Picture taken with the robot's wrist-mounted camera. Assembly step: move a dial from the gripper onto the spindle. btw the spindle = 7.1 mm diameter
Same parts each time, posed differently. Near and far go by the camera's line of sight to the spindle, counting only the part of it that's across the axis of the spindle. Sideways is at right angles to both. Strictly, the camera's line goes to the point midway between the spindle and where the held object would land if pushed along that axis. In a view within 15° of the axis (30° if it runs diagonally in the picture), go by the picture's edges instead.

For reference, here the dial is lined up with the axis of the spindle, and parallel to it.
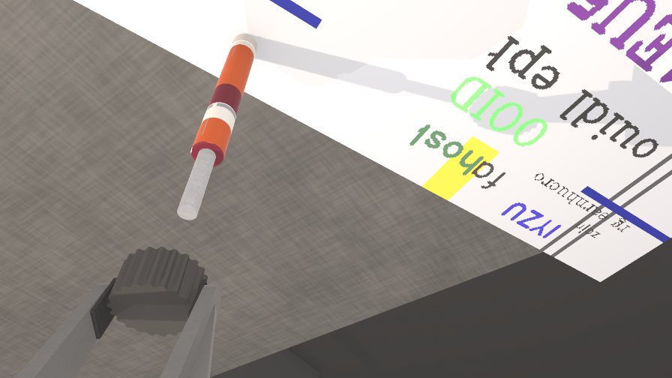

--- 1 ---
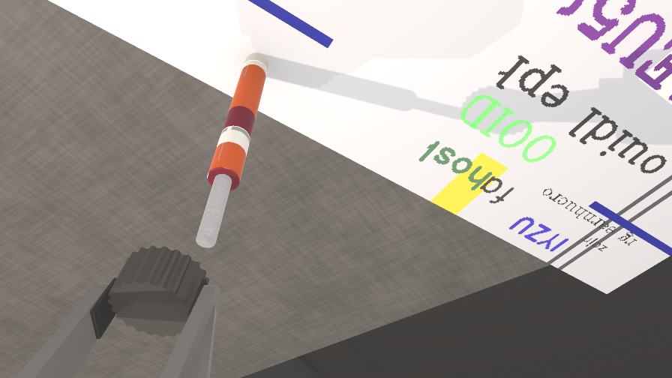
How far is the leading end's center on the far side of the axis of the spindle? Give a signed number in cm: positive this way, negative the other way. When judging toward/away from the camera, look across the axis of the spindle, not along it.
-0.58
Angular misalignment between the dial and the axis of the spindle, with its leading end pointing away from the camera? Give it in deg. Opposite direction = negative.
0.2
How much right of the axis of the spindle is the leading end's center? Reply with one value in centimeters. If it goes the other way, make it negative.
-0.84
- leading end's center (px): [168, 274]
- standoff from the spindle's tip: 2.24 cm

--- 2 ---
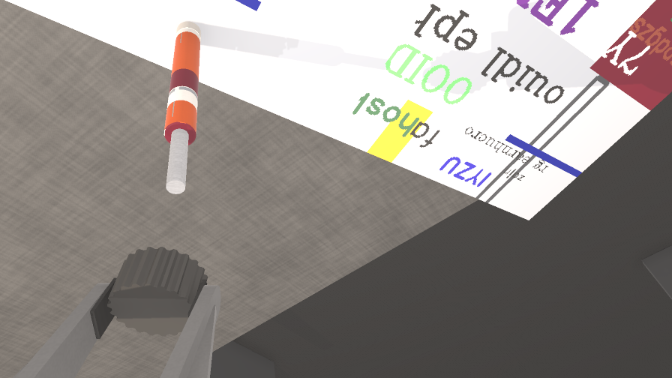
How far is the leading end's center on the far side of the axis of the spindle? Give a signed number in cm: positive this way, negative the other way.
-0.26
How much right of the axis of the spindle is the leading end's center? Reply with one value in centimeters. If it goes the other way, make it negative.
-0.07
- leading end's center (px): [165, 274]
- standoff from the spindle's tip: 4.45 cm

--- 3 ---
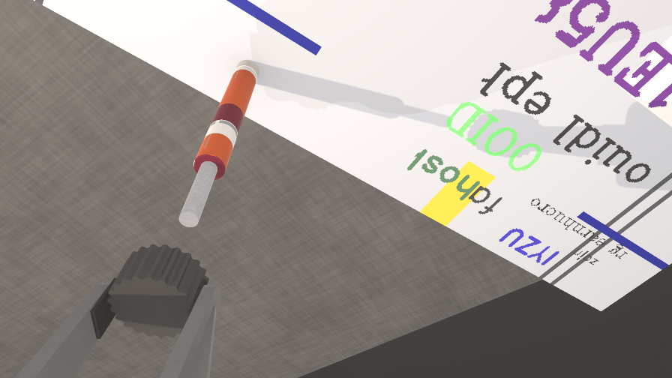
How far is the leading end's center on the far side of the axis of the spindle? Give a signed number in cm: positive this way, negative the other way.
-0.13
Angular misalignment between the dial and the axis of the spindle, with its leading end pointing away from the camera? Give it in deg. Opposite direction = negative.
0.6
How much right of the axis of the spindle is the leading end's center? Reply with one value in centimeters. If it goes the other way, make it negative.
0.03
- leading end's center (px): [167, 275]
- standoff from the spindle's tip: 2.88 cm

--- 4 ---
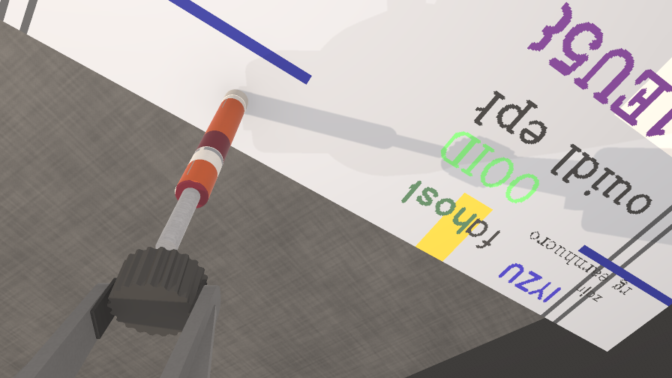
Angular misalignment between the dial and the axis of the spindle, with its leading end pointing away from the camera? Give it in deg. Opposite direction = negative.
-9.2
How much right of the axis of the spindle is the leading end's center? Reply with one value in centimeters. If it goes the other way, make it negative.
0.34
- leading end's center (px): [165, 274]
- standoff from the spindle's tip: 1.30 cm

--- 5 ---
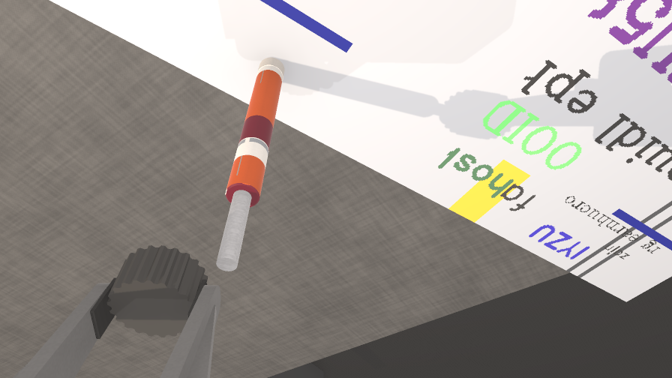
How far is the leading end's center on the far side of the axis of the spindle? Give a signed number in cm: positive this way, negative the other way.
-0.02
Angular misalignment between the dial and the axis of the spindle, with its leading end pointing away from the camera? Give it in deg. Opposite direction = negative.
3.8
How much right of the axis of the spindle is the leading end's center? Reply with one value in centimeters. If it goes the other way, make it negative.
-1.76
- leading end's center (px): [166, 275]
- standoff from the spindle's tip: 0.97 cm

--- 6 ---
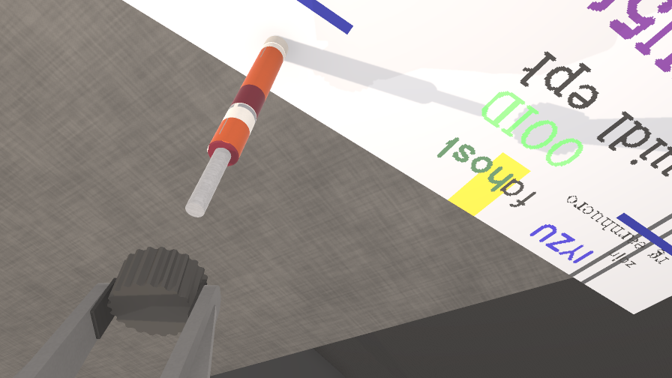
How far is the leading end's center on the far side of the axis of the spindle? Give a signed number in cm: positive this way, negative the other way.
-0.14
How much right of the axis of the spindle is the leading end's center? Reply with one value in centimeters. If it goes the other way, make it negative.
0.09
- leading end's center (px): [165, 274]
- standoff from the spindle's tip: 3.05 cm

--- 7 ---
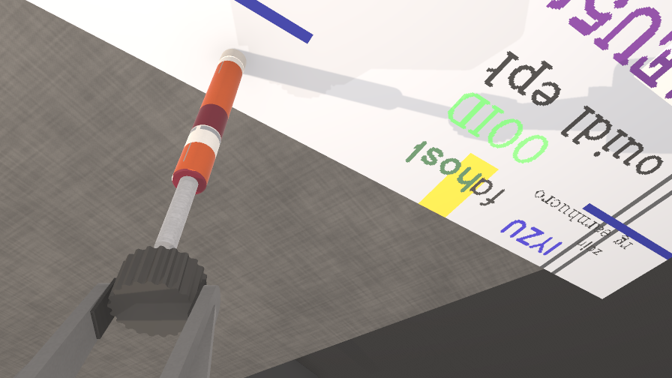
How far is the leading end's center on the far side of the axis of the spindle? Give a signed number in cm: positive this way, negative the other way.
-0.25
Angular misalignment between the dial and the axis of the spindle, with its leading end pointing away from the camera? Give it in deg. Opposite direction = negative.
2.9
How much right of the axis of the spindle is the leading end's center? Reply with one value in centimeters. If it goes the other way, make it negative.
0.28
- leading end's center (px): [165, 274]
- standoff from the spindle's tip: 1.20 cm
